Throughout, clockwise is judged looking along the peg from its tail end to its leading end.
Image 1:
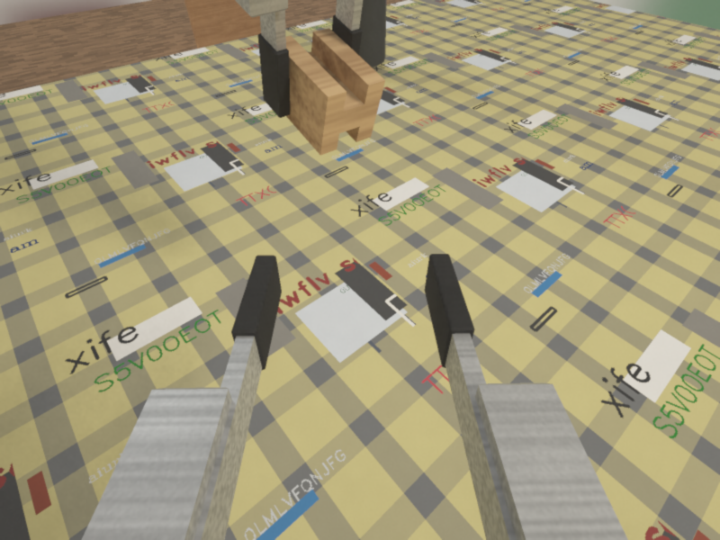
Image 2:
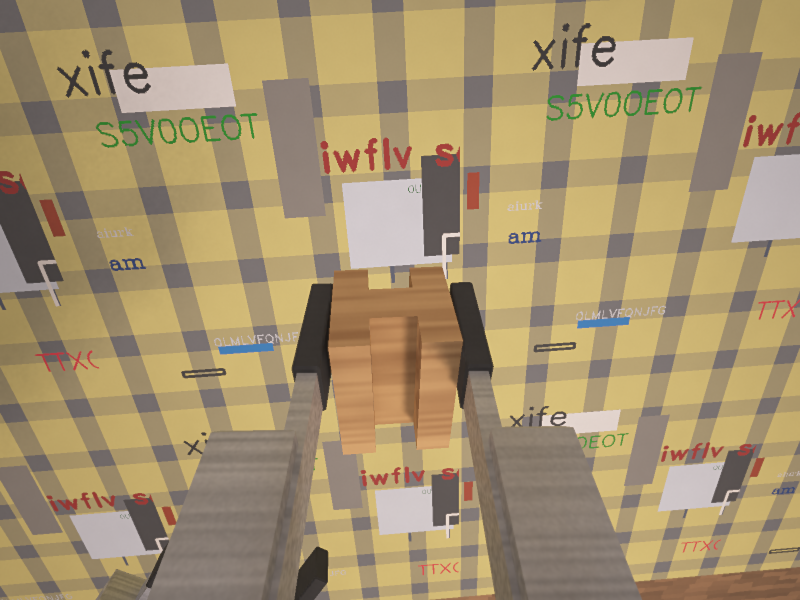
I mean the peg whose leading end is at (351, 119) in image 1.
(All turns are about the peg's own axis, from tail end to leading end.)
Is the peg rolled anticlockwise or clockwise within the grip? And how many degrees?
3° anticlockwise

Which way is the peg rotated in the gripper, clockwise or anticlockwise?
Anticlockwise
